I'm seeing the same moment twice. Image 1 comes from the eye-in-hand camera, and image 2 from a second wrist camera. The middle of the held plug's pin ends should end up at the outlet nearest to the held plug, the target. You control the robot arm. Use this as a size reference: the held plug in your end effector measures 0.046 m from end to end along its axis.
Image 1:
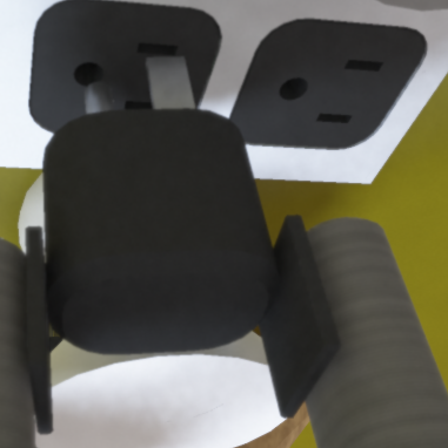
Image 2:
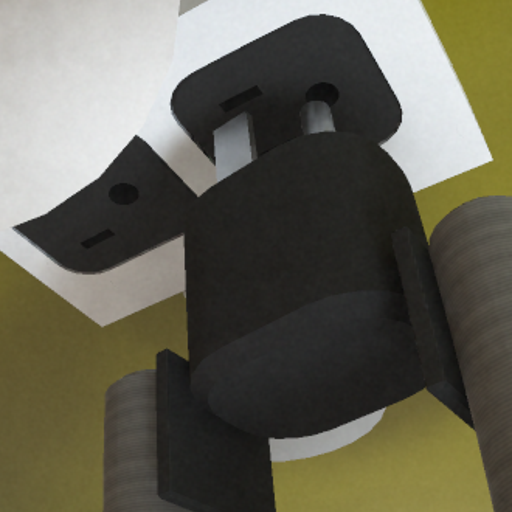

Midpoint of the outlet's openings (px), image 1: (121, 76)
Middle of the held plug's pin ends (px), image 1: (131, 89)
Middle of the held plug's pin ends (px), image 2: (283, 129)
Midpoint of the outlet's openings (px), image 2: (289, 111)
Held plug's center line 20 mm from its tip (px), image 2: (298, 222)
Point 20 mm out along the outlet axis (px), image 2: (304, 200)
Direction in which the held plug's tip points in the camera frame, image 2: [-0.09, -0.82, 0.56]
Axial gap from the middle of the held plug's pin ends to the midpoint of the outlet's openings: 3.4 mm
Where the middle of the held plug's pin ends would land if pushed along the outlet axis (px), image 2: (281, 115)
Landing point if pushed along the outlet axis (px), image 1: (129, 77)

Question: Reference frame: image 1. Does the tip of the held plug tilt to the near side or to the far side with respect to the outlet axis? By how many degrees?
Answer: 0 degrees

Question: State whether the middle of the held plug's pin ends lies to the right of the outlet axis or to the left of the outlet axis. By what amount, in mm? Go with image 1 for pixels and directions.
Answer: Right, 1.4 mm

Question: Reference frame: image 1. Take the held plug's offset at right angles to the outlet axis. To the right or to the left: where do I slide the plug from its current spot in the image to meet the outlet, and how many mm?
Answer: To the left, 1.4 mm

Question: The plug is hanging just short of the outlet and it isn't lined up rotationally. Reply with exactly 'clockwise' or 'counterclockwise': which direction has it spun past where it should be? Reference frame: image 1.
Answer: counterclockwise

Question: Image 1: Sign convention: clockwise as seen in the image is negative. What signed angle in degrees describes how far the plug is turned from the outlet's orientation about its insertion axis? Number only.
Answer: 7

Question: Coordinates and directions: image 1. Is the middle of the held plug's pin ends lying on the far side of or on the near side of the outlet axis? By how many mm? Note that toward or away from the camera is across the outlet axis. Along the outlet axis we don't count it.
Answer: Far side, 0.3 mm

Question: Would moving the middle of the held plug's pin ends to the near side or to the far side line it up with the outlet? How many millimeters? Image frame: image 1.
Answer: Near side, 0.3 mm
